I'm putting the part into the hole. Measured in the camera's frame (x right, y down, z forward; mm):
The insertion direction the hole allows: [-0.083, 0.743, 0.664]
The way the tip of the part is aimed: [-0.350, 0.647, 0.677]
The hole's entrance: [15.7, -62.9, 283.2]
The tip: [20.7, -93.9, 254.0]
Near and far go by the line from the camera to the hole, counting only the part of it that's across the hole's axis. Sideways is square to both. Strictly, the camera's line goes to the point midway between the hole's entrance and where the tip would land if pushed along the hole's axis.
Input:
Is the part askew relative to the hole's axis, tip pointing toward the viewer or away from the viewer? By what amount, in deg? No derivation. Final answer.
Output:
Away, 3°
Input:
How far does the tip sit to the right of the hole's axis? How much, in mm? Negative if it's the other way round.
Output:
2
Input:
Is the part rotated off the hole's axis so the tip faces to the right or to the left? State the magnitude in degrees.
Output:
Left, 16°
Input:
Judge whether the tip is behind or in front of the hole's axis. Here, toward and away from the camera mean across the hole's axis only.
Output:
In front
